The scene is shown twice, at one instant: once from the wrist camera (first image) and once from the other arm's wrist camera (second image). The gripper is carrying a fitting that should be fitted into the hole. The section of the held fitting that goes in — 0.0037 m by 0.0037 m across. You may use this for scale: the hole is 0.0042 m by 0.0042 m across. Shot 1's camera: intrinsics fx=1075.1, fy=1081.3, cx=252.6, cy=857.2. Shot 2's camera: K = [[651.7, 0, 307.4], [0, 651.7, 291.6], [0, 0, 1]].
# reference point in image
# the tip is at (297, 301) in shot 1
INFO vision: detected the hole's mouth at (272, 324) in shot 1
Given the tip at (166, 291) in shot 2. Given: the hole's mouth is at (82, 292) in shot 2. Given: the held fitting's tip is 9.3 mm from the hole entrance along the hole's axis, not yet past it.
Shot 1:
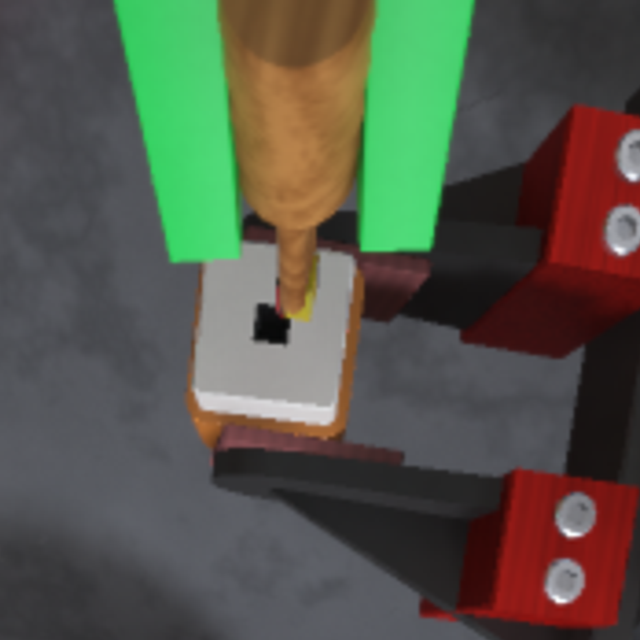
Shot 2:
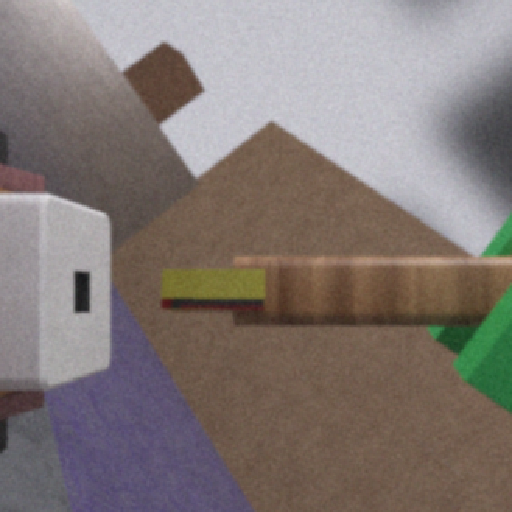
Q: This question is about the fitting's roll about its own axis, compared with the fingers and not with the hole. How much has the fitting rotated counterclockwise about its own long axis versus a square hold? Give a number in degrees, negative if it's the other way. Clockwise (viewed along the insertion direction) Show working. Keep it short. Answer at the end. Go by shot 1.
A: Across its tip, its midline runs from (280, 297) to (313, 305)
Square in the fingers, that would run from (280, 302) to (314, 300)
So it's rolled about 15° clockwise
Answer: -15

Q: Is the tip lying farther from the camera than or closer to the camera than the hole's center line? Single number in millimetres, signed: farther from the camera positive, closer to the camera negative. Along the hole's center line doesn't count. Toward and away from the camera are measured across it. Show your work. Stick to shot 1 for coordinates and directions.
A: Shot 1: tip at (297, 301), hole at (272, 324)
Shot 2: tip at (166, 291), hole at (82, 292)
Let g be the gap along the axis, d the offset away from shot 1's camera, and s the offset to the right in shot 1
s ≈ 3.0 mm
In shot 1 it looks 1.9 mm out along the axis: 0.28 g + 0.96 d - 0.04 s = 1.9
In shot 2 it looks 7.6 mm out along the axis: 0.93 g + 0.07 d - 0.35 s = 7.6
Solving: g = 9.3 mm, d = -0.6 mm
Answer: -0.6

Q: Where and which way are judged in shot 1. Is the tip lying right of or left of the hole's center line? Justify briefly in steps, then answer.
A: Tip at (297, 301), hole at (272, 324)
Gap along the axis ≈ 9.3 mm
Pushed straight in, it lands at (298, 327)
Its miss has a component of 25.5 px right
Scale that way ≈ 8.5 px/mm
Offset = 25.5 / 8.5 = 3.0 mm
Answer: right

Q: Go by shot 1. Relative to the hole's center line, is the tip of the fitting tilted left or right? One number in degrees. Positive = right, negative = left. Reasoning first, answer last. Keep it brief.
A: Tip at (297, 301)
50 mm back along its center line: (297, 38)
If it were straight, that would be at (289, 37)
The difference has a component of 7.7 px right
At about 15.79 px/mm, that's 7.7 / 15.79 = 0.5 mm
Its tail end leans asin(0.5 / 50) = 1° that way, so its tip points left
Answer: -1
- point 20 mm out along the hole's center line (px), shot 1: (265, 260)
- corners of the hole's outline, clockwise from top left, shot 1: (256, 302), (292, 307), (287, 345), (252, 341)
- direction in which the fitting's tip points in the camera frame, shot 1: [0.04, -0.17, 0.98]
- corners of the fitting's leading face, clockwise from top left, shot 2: (161, 269), (171, 274), (170, 312), (160, 309)
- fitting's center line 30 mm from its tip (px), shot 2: (483, 291)
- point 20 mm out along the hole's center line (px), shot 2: (280, 292)
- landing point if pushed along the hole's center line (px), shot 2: (70, 291)
